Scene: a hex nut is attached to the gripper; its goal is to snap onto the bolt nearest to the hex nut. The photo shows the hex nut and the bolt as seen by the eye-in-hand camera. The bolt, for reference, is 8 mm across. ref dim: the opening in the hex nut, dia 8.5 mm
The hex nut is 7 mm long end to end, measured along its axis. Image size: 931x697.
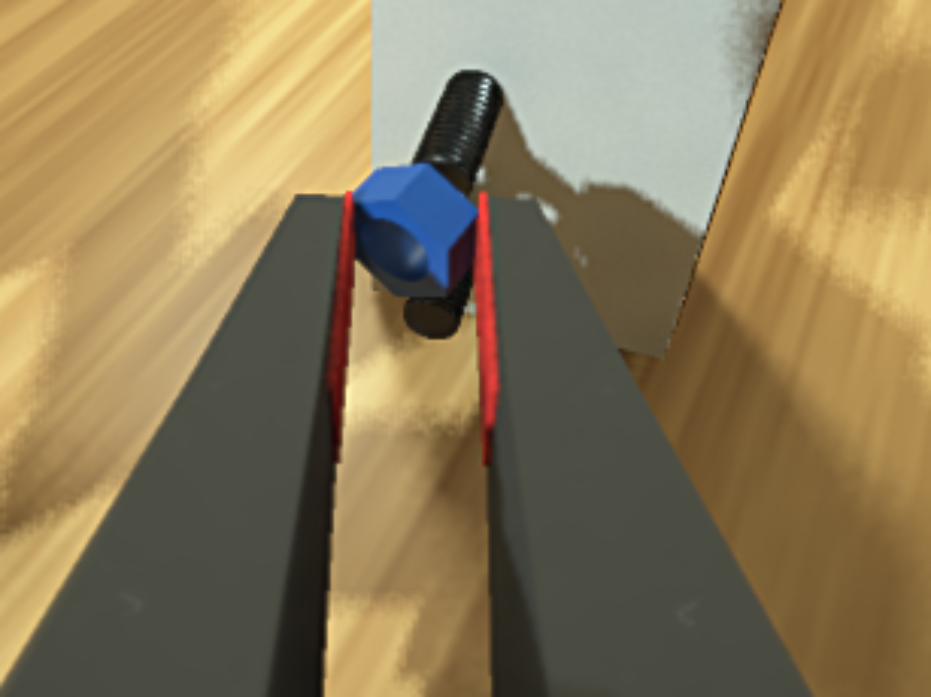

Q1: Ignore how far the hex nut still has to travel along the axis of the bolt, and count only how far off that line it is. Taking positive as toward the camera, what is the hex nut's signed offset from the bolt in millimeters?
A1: +2.1 mm

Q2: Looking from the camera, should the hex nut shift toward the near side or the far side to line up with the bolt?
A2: Far side

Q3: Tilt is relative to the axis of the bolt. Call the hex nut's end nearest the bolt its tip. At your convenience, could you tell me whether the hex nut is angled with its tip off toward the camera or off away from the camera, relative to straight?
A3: Toward

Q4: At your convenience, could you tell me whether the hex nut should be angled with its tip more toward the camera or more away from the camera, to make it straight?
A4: Away

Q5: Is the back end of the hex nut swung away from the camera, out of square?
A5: Yes

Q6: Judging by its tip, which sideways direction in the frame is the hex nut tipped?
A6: Right
